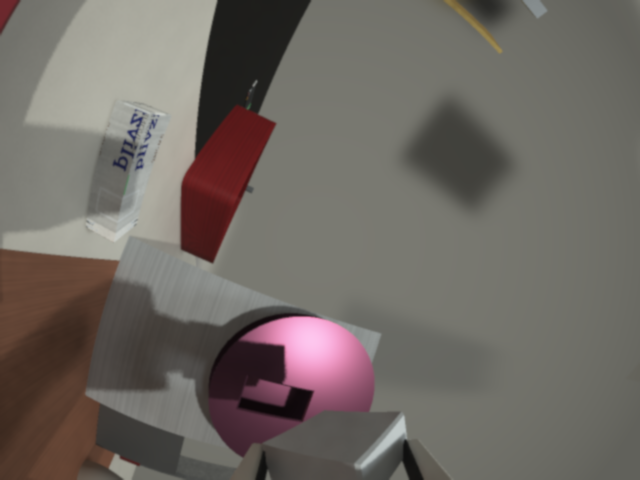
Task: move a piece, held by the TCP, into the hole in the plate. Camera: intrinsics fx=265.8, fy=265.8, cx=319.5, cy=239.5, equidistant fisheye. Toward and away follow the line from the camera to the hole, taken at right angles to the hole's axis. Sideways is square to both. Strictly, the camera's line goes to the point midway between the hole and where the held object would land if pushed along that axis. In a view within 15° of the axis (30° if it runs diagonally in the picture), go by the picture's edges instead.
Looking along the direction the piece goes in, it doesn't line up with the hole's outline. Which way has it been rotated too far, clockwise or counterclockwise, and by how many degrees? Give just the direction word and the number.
counterclockwise 22
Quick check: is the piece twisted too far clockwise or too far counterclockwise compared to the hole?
counterclockwise
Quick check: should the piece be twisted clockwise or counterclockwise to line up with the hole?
clockwise
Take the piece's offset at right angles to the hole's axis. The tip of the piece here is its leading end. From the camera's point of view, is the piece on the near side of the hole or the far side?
The near side.
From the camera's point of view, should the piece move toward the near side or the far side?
Toward the far side.
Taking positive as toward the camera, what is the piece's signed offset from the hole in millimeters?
+2 mm
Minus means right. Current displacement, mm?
2 mm
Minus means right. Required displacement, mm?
-2 mm
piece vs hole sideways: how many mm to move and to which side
2 mm, right
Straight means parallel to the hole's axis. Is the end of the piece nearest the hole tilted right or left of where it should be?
left
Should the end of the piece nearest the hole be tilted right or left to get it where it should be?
right
